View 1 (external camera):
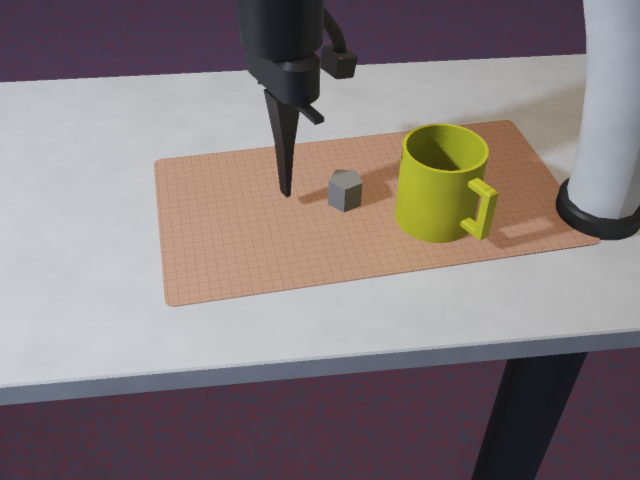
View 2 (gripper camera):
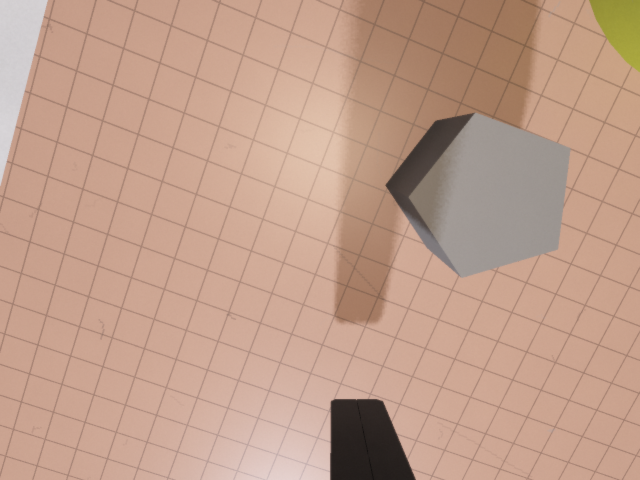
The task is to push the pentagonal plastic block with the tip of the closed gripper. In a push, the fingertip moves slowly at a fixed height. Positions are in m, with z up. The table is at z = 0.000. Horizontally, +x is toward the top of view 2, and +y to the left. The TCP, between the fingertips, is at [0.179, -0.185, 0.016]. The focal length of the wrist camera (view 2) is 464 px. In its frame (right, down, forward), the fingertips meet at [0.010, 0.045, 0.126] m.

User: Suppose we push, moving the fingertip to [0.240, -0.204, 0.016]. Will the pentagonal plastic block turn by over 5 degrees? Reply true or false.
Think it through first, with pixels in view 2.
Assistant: The push goes from [355, 405] to [434, 178].
In view 2, it goes mostly up.
The center of mass is at [470, 191].
The push's line passes left of the center of mass.
Pushing up, left of the center of mass, turns it clockwise.
Answer: true

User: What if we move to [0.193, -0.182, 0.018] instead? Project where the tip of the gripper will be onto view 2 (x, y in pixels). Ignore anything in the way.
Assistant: [345, 362]
